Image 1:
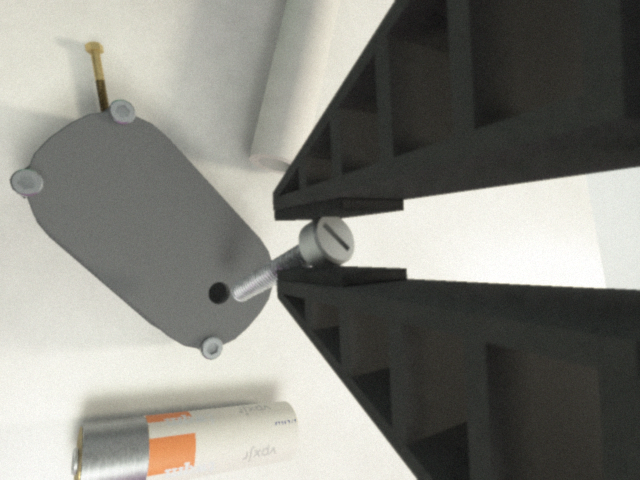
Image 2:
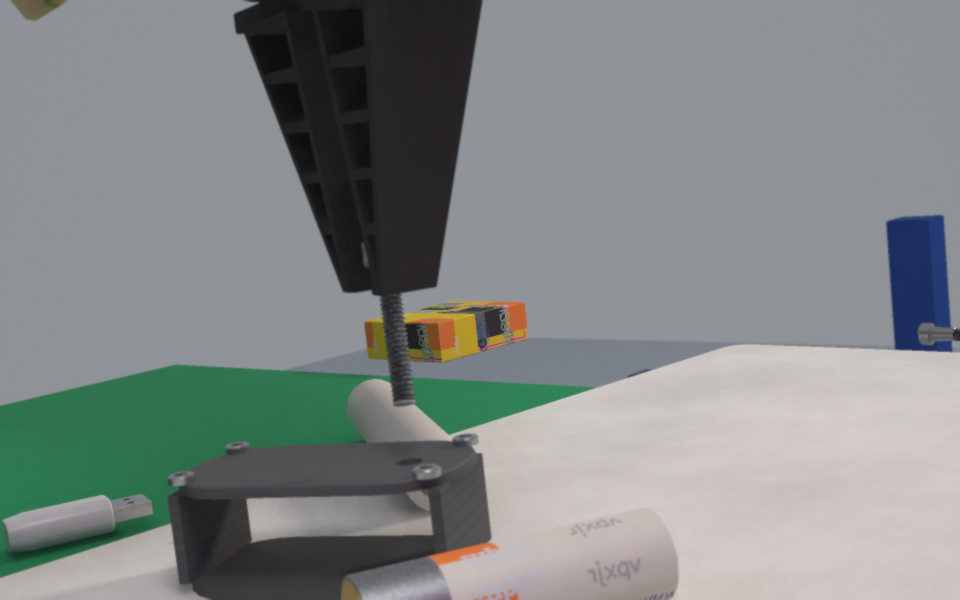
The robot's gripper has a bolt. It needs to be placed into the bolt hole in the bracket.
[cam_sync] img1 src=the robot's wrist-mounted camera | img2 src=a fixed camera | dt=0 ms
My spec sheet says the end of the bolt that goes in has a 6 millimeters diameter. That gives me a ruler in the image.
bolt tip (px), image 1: (240, 291)
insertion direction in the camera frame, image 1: [-0.54, 0.03, 0.84]
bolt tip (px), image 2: (404, 404)

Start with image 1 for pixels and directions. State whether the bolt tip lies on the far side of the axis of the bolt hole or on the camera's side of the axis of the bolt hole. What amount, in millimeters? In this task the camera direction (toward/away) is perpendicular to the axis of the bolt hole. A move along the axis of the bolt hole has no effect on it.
1 mm to the far side

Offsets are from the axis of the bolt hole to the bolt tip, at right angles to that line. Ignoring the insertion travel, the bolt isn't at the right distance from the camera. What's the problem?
It's too far from the camera.
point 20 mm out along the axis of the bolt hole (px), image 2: (399, 382)
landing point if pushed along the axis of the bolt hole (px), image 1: (223, 288)
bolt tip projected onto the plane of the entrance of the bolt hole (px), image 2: (410, 459)

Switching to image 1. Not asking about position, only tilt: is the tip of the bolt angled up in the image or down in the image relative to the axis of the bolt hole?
down

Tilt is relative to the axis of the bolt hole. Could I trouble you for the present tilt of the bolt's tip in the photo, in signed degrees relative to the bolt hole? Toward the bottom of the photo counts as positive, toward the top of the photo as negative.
+20°
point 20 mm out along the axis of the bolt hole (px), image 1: (244, 298)
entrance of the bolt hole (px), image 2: (408, 461)

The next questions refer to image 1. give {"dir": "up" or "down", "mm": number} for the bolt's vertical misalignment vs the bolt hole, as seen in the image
{"dir": "up", "mm": 2}
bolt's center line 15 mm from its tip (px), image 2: (396, 345)
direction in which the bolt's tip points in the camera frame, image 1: [-0.61, 0.36, 0.71]

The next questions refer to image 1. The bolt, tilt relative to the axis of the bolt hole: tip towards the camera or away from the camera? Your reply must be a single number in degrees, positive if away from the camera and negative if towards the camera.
-3

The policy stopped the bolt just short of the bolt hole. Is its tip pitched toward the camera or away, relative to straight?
Its tip is pitched toward the camera.
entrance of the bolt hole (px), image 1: (219, 293)

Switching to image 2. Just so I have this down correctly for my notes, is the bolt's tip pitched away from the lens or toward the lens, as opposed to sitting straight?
Toward

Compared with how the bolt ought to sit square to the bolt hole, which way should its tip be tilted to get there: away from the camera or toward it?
Away from the camera
